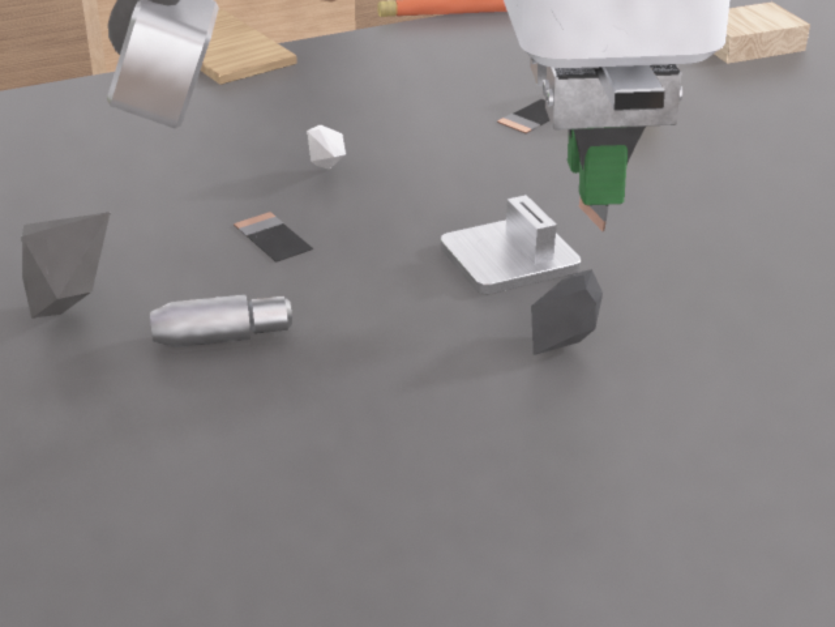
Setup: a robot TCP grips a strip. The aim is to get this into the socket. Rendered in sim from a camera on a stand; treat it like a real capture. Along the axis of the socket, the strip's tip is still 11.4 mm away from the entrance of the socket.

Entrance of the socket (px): (531, 211)
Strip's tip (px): (591, 218)
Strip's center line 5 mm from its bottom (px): (593, 206)
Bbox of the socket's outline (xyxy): [519, 200, 544, 222]
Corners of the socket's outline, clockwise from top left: (519, 201), (522, 200), (544, 222), (540, 222)
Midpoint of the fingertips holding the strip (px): (594, 181)
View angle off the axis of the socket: 60°
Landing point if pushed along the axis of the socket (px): (588, 247)
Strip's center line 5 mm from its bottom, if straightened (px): (592, 205)
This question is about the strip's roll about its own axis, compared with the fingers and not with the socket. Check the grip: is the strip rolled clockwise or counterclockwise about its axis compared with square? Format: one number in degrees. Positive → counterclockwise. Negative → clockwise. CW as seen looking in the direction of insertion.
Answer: +21
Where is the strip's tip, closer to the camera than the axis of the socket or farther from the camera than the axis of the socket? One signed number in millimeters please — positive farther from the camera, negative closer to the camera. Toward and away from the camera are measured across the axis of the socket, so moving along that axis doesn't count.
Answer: -21.4
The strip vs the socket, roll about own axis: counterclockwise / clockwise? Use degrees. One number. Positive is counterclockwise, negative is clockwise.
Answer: 0
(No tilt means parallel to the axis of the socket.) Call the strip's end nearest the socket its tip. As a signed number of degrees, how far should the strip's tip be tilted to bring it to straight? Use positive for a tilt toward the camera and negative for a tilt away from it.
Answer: +4°
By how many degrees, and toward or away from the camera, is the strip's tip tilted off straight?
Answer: 4 degrees, away from the camera.
